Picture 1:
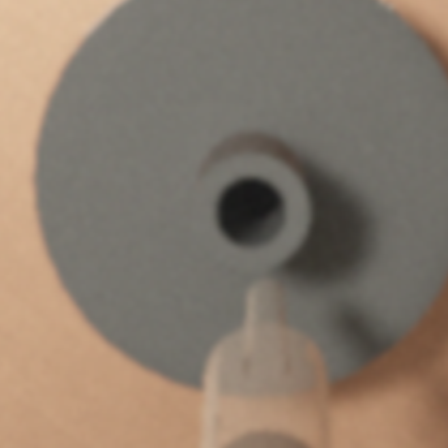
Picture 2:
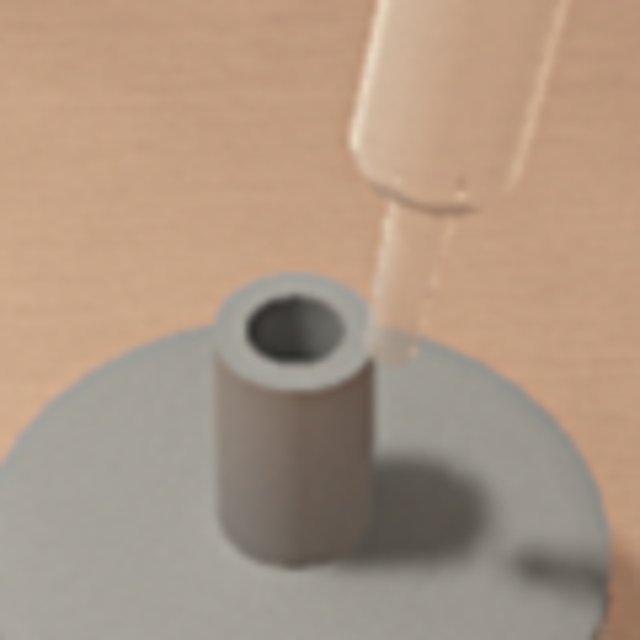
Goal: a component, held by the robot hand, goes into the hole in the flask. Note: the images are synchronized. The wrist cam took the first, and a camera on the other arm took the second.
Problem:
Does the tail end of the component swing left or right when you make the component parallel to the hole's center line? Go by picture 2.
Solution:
left
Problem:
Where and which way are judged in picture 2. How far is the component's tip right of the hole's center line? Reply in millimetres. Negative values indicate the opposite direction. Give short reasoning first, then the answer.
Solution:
Tip at (389, 347), hole at (295, 330)
Gap along the axis ≈ 3.0 mm
Pushed straight in, it lands at (388, 378)
Its miss has a component of 94.1 px right
Scale that way ≈ 14.75 px/mm
Offset = 94.1 / 14.75 = 6.4 mm
Final answer: 6.4
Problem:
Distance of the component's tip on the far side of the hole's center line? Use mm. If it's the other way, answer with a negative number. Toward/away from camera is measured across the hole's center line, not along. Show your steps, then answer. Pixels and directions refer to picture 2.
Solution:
Tip at (389, 347), hole at (295, 330)
Gap along the axis ≈ 3.0 mm
Pushed straight in, it lands at (388, 378)
Its miss has a component of 46.8 px toward the camera
Scale that way ≈ 10.55 px/mm
Offset = 46.8 / 10.55 = 4.4 mm
Final answer: -4.4
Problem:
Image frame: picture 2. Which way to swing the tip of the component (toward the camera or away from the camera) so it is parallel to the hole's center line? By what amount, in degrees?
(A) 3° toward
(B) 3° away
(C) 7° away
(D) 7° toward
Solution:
D
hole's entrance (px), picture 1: (250, 212)
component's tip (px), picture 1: (266, 296)
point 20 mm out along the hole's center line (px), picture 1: (249, 246)
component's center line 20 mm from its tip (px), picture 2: (436, 152)
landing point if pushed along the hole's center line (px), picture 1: (266, 291)
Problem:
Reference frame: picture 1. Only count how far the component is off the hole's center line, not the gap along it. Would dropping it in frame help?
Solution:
No
